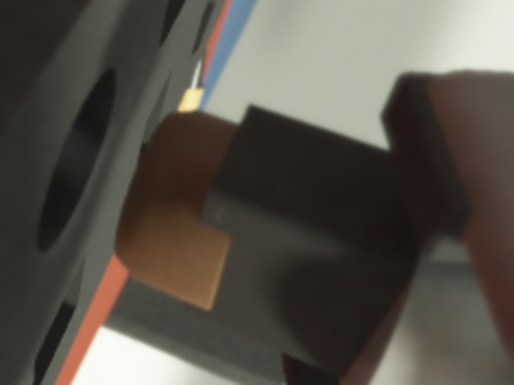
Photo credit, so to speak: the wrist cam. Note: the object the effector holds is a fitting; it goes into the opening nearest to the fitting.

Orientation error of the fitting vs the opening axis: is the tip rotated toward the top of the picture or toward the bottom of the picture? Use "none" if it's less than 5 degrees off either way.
none

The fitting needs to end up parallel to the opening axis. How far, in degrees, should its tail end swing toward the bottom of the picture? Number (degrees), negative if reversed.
0

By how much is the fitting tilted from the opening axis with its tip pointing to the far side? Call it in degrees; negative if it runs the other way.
7

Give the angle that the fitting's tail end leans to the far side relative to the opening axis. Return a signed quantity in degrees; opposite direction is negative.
-7

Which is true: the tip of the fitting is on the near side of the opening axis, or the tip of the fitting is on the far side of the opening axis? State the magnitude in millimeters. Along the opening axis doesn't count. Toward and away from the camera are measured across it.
Near side, 0.1 mm
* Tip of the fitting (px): (147,185)
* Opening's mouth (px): (79,160)
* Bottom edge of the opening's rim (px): (43,253)
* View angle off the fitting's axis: 79 degrees
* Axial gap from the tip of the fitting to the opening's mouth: 8.2 mm
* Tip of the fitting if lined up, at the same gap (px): (147,185)
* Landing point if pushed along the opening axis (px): (79,159)
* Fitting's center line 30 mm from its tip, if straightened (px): (411,286)
